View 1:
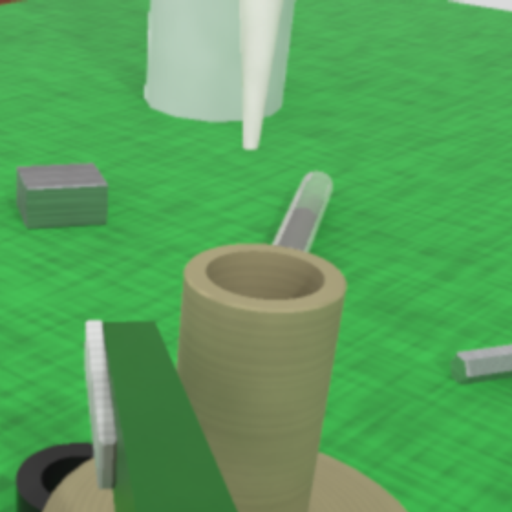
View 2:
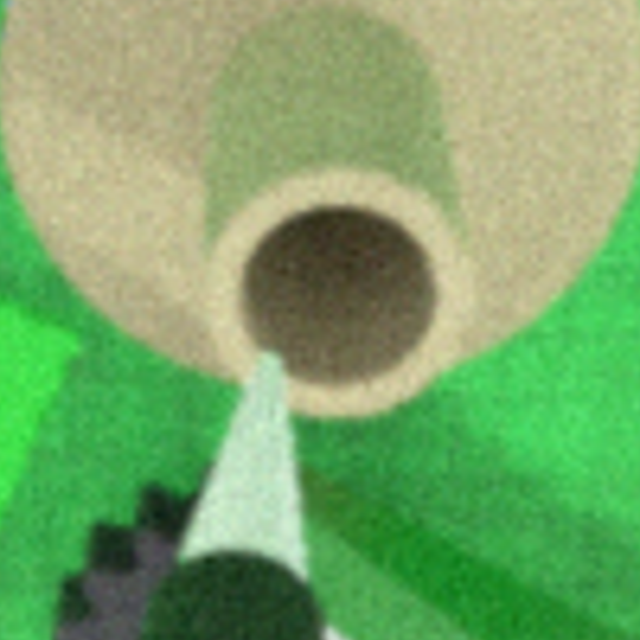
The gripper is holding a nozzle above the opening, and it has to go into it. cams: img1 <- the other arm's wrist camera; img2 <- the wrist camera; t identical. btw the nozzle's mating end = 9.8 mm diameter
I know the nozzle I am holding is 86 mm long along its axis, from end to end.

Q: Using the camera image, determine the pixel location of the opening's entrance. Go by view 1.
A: (265, 274)

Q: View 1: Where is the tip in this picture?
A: (250, 147)

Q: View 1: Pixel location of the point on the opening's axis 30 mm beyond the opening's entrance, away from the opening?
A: (292, 55)

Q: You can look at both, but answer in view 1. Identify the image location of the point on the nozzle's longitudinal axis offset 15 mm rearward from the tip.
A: (259, 32)

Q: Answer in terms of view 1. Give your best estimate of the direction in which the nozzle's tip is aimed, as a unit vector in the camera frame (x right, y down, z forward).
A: [0.01, 0.87, 0.50]

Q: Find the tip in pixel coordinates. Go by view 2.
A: (269, 364)

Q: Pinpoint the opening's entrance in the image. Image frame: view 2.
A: (337, 296)

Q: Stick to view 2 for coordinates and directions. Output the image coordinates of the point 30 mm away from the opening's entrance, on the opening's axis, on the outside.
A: (348, 462)

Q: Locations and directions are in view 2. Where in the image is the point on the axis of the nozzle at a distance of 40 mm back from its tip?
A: (236, 613)

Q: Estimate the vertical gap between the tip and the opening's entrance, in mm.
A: 16.5 mm

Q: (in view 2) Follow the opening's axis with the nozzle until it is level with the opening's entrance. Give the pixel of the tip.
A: (268, 278)

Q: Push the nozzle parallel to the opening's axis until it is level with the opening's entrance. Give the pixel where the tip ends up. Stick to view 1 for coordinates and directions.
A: (238, 259)

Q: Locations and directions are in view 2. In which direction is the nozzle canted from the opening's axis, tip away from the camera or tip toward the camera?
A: Away

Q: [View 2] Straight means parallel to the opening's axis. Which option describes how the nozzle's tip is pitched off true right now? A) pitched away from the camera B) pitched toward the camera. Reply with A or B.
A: A

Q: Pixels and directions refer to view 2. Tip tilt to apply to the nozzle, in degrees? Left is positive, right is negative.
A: +3.4°

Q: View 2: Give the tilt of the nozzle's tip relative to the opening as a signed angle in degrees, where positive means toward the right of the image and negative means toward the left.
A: +3.4°
